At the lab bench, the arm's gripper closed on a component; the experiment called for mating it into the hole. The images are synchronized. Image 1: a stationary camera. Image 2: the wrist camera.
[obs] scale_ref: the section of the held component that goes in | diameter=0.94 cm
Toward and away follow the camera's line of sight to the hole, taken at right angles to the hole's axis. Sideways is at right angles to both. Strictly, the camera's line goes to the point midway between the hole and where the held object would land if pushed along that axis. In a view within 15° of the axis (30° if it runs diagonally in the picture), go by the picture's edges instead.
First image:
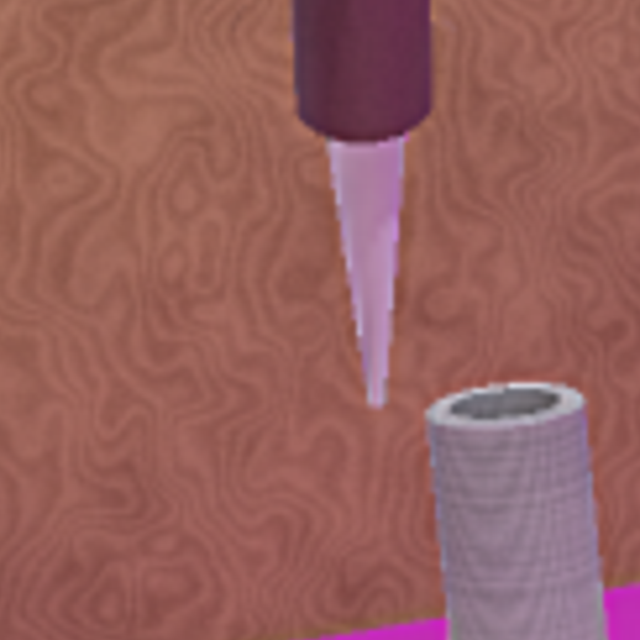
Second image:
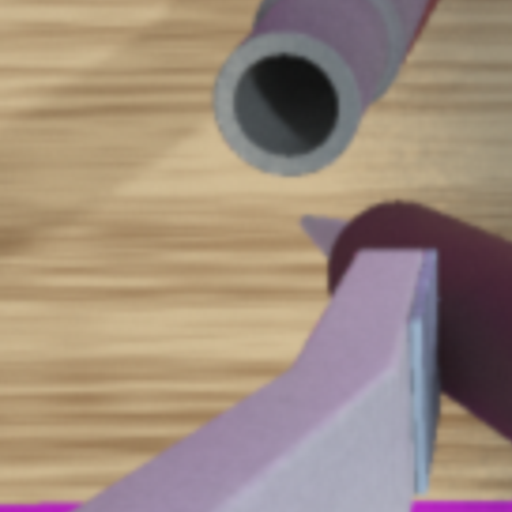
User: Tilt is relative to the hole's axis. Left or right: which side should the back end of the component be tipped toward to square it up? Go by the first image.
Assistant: Left
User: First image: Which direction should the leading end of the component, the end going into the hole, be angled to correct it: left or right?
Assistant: right
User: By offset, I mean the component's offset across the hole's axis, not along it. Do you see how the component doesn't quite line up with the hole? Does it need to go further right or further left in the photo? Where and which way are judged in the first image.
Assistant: It needs to go further right.
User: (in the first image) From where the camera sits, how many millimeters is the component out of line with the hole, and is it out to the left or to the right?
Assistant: 14.6 mm, to the left
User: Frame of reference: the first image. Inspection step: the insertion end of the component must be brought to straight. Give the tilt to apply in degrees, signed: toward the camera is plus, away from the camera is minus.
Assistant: 22°
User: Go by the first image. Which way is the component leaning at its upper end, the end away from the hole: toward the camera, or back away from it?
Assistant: Toward the camera
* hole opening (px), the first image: [504, 403]
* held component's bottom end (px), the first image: [376, 402]
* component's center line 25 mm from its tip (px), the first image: [369, 224]
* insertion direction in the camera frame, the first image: [0.14, 0.96, 0.25]
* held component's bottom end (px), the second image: [307, 222]
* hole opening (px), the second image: [286, 105]
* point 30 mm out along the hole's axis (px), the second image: [248, 164]
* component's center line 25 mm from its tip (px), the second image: [358, 250]
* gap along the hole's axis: 1.5 mm
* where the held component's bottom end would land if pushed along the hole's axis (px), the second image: [308, 219]
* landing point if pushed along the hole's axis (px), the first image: [378, 414]
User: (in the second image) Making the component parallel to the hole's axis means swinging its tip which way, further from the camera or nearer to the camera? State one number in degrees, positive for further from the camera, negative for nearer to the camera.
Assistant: -17
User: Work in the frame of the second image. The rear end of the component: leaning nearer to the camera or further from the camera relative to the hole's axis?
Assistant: nearer
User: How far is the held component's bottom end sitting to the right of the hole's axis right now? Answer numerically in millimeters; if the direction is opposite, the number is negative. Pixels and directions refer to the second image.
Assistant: 9.0
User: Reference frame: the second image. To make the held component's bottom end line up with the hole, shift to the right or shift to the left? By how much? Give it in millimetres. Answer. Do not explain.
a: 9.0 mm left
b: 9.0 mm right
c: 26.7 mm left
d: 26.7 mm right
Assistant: a
